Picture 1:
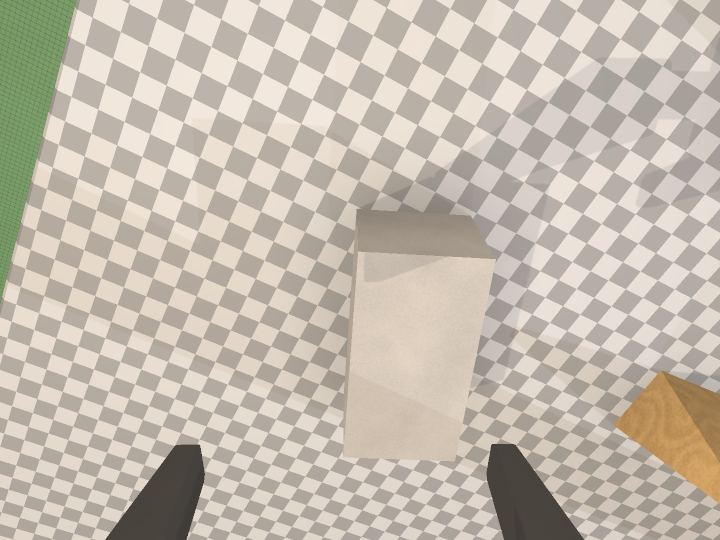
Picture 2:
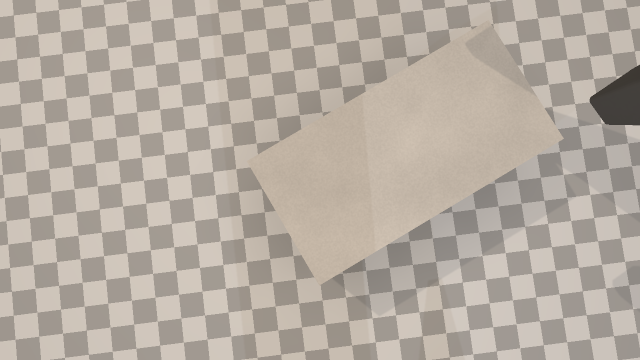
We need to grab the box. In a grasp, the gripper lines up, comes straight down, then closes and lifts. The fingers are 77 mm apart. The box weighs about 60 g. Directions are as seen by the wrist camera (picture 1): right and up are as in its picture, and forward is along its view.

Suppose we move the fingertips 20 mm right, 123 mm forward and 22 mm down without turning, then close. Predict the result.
It's held firmly, and lifts cleanly.

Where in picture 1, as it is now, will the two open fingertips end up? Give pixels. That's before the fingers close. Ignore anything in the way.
[316, 414] and [469, 414]

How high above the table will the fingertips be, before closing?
17 mm

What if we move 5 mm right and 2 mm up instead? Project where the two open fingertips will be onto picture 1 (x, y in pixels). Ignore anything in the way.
[222, 453] and [508, 452]

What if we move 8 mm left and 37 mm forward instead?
[212, 420] and [439, 420]
